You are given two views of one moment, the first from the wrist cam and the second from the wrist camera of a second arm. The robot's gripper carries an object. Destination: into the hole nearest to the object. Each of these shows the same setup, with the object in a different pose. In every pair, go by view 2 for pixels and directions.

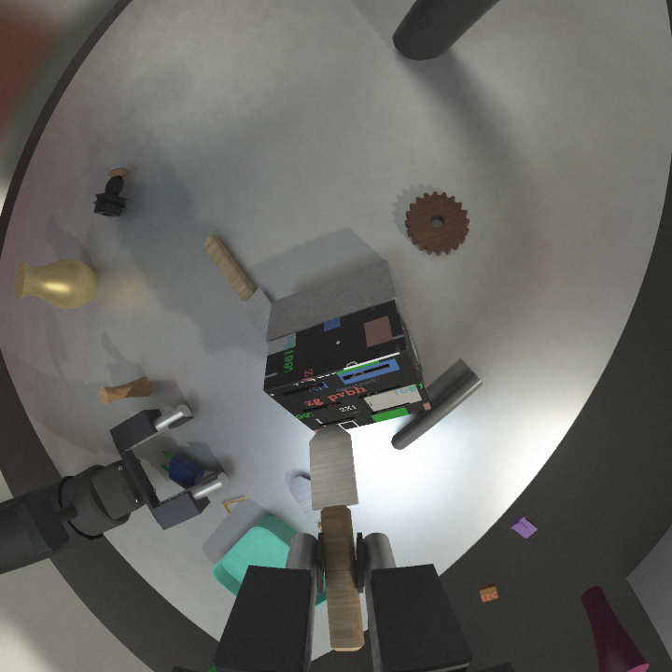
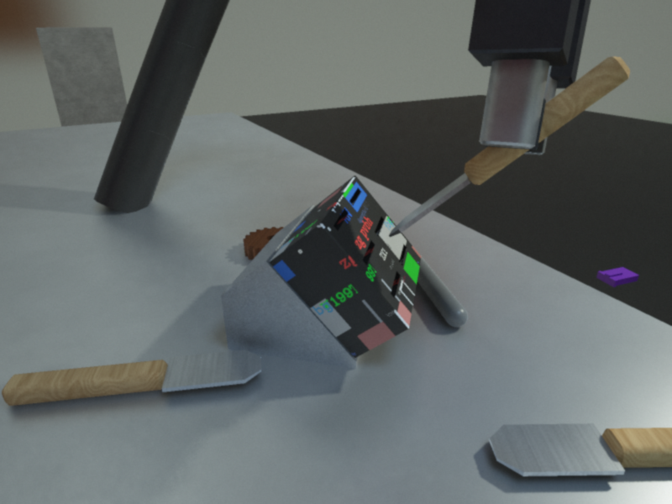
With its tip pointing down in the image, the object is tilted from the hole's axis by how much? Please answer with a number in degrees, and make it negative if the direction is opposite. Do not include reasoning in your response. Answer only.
2

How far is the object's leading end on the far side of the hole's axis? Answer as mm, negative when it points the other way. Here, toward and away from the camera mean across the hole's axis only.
4.5
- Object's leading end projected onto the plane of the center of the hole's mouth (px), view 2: (370, 247)
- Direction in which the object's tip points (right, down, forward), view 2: [-0.73, 0.55, 0.40]

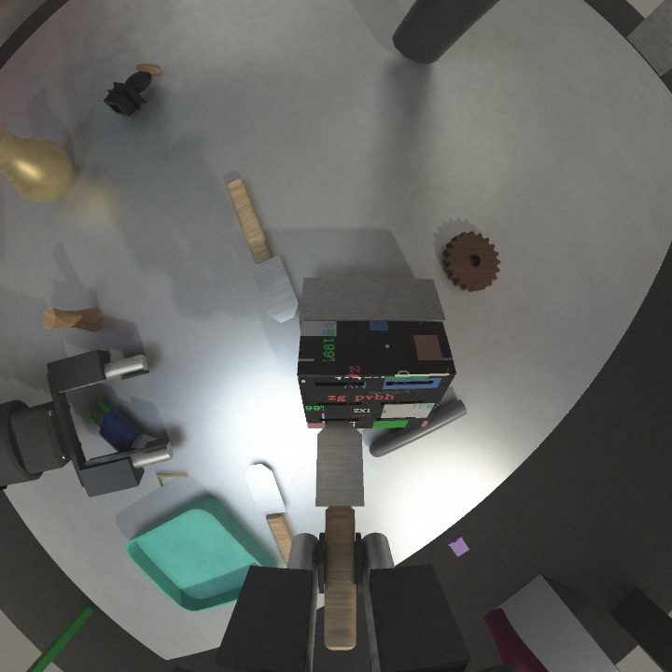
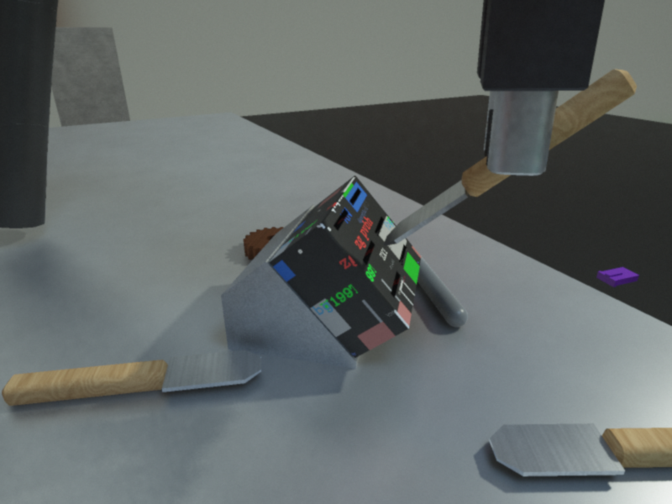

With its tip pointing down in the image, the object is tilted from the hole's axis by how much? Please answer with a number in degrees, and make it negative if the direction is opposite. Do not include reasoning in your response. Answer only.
0

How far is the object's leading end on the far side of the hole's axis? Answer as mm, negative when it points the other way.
0.0
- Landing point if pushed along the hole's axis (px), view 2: (369, 252)
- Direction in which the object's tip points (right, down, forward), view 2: [-0.73, 0.51, 0.45]

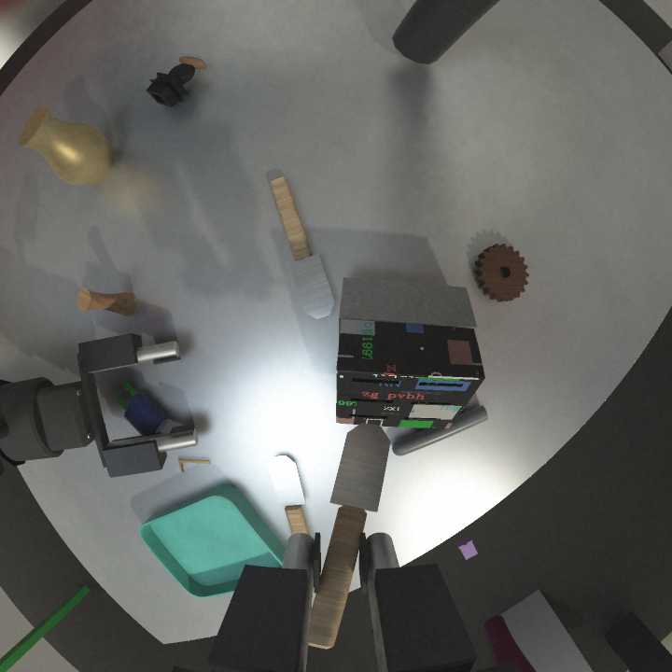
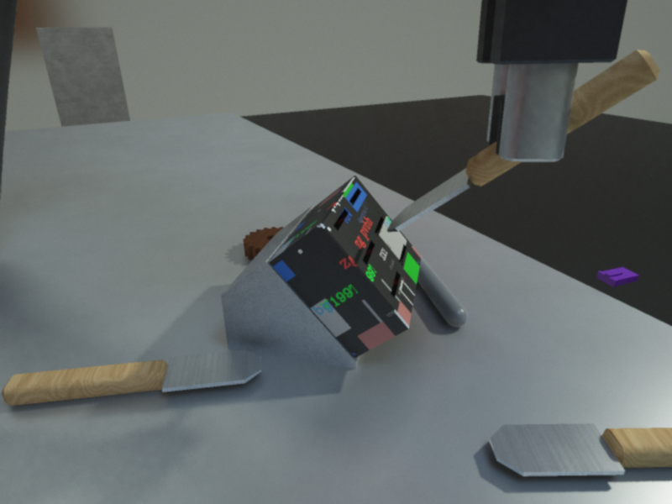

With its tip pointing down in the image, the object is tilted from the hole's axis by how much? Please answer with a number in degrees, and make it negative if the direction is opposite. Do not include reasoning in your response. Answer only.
-2

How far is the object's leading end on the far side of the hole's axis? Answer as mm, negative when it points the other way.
-1.4
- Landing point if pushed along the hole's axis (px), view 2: (362, 245)
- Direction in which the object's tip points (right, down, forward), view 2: [-0.69, 0.45, 0.57]

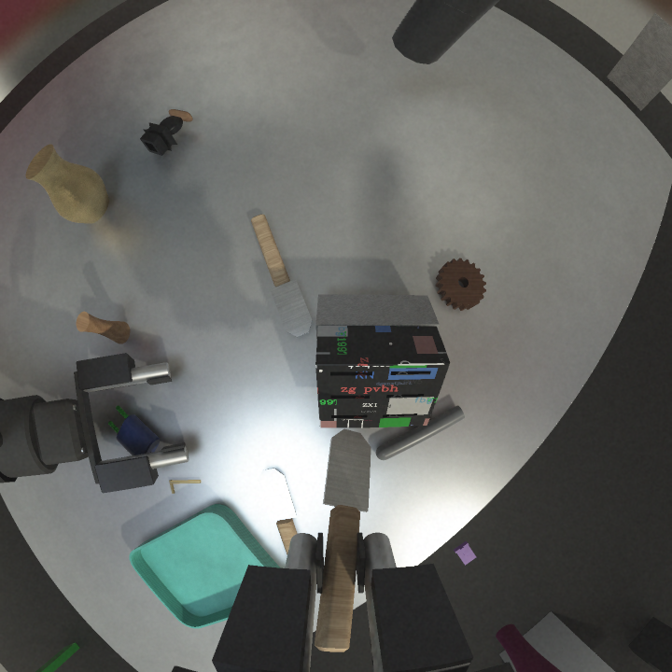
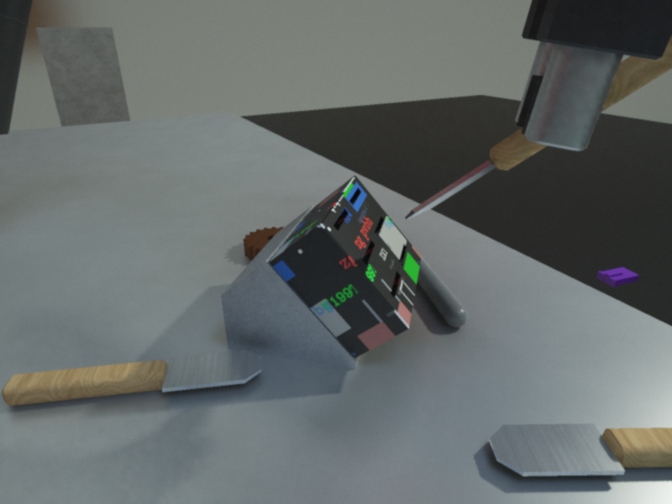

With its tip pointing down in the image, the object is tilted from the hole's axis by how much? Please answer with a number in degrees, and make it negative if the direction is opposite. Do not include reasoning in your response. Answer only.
-1

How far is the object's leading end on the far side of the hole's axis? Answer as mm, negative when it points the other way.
-0.8
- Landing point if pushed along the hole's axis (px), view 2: (365, 247)
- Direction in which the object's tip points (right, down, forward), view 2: [-0.71, 0.47, 0.53]
